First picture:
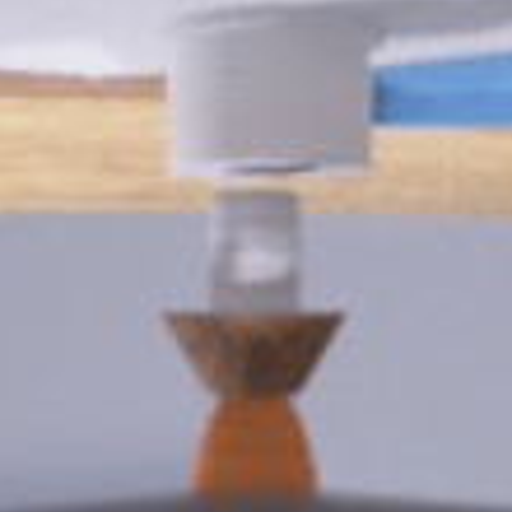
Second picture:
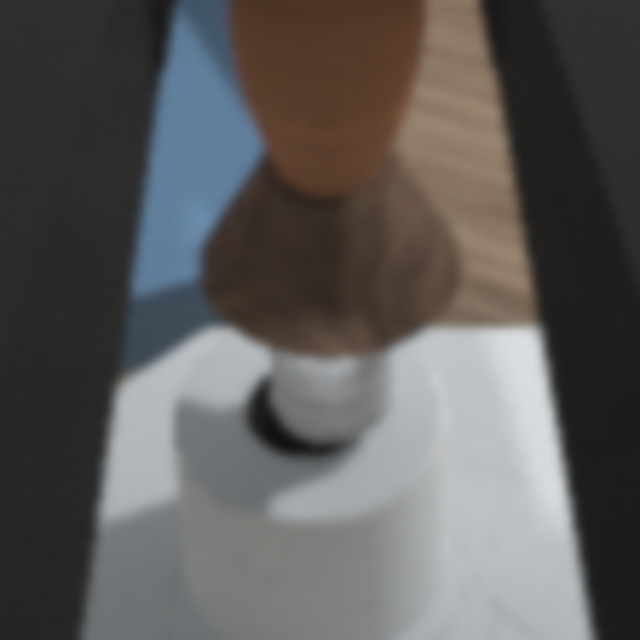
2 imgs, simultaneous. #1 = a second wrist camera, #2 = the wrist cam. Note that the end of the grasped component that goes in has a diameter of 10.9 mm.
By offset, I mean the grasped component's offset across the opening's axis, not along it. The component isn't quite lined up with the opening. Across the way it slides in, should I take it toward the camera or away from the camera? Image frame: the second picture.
away
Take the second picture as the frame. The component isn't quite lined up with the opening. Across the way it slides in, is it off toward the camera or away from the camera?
toward
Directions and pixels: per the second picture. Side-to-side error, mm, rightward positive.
2.1 mm
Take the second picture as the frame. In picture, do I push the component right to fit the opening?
No
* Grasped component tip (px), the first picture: (254, 191)
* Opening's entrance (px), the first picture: (271, 170)
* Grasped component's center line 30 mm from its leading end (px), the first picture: (254, 438)
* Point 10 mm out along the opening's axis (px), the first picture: (273, 252)
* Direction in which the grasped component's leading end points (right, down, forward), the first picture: [0.00, -0.98, -0.19]
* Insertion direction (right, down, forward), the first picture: [-0.02, -0.98, -0.22]
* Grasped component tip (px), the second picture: (332, 395)
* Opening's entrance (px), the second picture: (308, 407)
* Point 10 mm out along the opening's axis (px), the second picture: (304, 315)
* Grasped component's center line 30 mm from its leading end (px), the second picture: (328, 106)
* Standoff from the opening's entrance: 2.6 mm
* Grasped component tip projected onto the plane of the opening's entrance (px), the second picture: (333, 418)
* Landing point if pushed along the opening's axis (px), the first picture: (253, 170)
